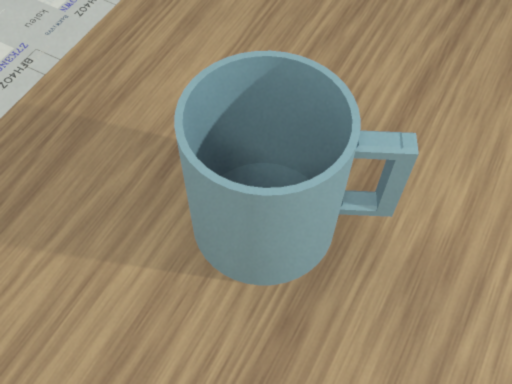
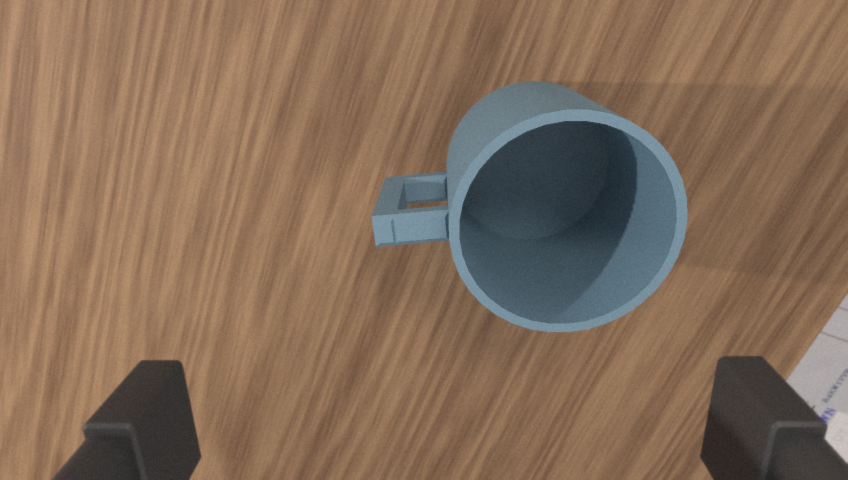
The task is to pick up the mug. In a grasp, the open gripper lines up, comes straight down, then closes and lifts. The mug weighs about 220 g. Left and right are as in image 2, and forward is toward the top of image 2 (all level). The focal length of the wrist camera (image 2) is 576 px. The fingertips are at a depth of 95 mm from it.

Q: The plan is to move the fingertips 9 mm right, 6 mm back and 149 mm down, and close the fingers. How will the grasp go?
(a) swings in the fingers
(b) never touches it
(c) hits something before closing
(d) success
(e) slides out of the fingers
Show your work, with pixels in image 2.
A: Open fingertips: [361, 194] and [569, 191]
Their height above the table: 45 mm
Way in: clear.
The fingers overlap it by 44 mm from their tips.
Width at the pads: 32 mm
Once gripped, the pads press on it head-on.
Weight: about 220 g
Center of mass: [527, 188], 42 mm horizontally from the middle of where it's gripped
The pads can hold that.
Answer: d
